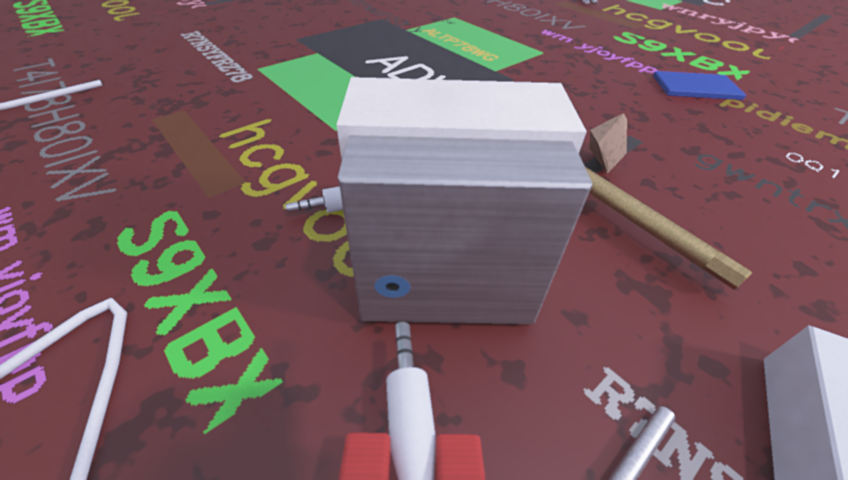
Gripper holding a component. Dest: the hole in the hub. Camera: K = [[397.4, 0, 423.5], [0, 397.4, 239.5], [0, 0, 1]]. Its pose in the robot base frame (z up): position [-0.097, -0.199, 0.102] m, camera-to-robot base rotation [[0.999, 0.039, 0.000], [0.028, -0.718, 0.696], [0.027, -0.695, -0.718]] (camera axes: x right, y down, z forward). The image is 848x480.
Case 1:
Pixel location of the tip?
(401, 325)
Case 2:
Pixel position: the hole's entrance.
(392, 286)
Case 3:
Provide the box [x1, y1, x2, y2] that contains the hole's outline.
[385, 282, 399, 291]
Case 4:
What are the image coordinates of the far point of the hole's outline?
(392, 291)
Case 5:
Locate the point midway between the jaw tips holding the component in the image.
(413, 444)
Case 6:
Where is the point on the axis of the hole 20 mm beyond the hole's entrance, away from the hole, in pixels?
(387, 358)
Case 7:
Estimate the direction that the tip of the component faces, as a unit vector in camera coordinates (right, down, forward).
[-0.12, -0.66, 0.74]
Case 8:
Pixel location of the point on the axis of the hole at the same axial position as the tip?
(389, 324)
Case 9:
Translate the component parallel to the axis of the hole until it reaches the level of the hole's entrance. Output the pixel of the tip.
(403, 287)
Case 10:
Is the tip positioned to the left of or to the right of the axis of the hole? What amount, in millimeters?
2.9 mm right
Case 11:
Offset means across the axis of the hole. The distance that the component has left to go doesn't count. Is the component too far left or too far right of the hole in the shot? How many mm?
Right, 2.9 mm
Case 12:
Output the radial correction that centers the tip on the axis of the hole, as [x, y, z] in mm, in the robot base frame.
[-2.9, -0.1, 0.0]
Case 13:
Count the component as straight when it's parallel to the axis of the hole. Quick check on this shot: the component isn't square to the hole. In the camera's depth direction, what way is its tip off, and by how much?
Away from the camera, 5°
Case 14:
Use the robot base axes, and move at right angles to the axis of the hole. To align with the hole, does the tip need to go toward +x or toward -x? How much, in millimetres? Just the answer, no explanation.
2.9 mm -x
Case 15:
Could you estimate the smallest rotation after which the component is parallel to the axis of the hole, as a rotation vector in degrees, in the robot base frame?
[5, 0, -7]
